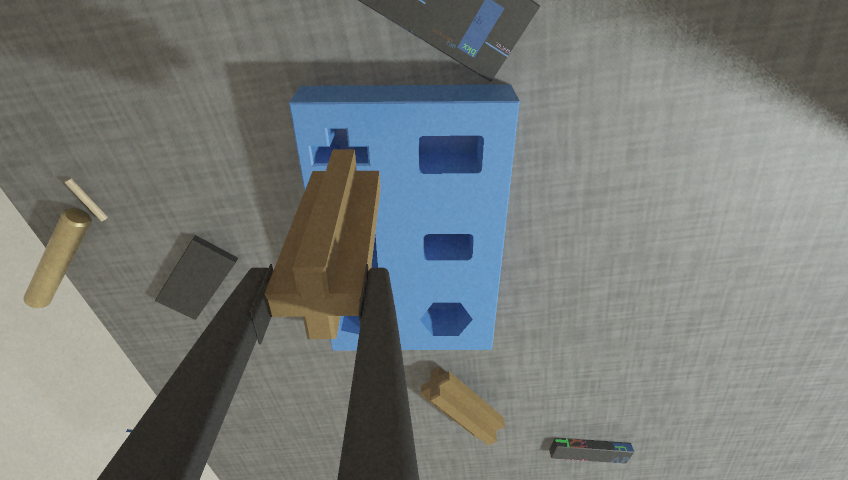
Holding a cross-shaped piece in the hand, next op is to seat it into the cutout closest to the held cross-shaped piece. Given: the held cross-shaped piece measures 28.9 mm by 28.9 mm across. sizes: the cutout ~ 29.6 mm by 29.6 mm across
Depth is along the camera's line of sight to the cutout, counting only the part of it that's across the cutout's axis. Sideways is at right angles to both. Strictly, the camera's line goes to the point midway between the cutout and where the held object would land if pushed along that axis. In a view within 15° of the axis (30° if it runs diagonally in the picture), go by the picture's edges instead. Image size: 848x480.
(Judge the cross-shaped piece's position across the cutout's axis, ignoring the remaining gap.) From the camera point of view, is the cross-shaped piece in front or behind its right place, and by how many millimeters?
In front, 12.5 mm
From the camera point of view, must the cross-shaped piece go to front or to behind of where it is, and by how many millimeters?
To behind, 12.5 mm
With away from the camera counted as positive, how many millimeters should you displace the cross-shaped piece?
12.5 mm
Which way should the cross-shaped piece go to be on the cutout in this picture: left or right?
left
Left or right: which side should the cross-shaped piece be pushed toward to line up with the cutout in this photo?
left
